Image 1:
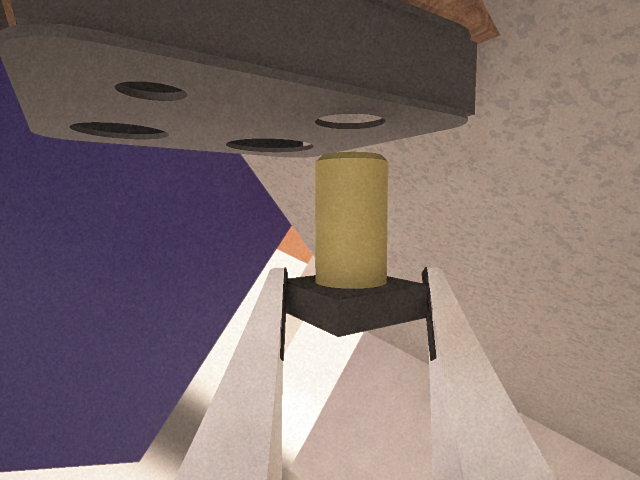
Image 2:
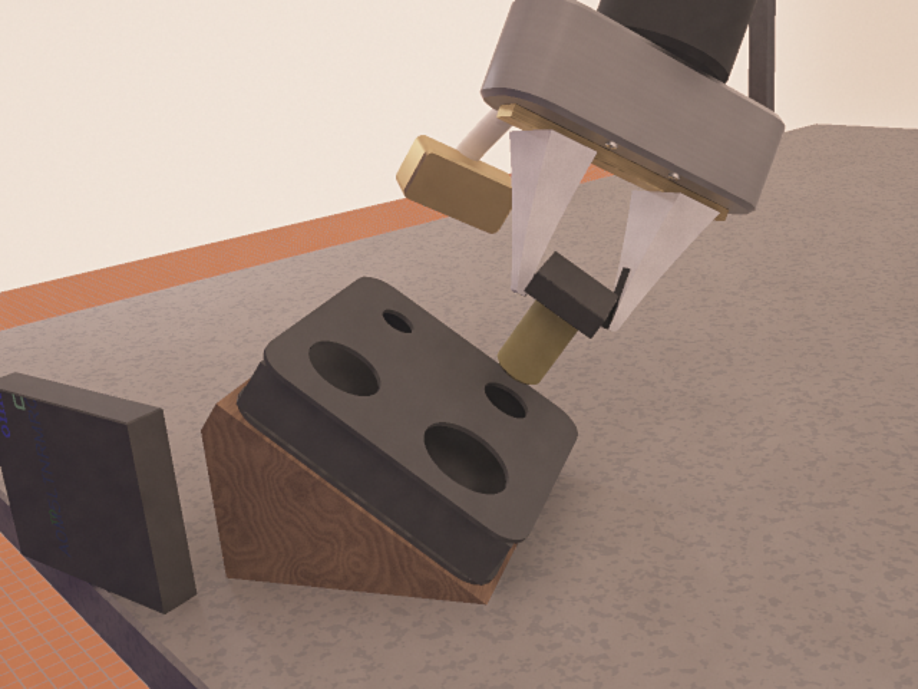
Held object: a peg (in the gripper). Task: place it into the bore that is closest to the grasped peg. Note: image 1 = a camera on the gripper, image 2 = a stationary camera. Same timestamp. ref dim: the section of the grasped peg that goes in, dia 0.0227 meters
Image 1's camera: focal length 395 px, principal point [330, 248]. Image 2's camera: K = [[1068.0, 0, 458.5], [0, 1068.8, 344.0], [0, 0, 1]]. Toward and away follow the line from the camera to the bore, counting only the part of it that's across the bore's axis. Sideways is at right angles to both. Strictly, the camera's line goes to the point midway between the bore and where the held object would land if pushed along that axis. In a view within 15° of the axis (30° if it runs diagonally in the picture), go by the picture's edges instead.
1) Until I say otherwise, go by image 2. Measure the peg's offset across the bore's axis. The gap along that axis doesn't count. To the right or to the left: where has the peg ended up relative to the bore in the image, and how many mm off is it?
To the left, 4 mm

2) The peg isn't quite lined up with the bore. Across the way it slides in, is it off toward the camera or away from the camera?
away
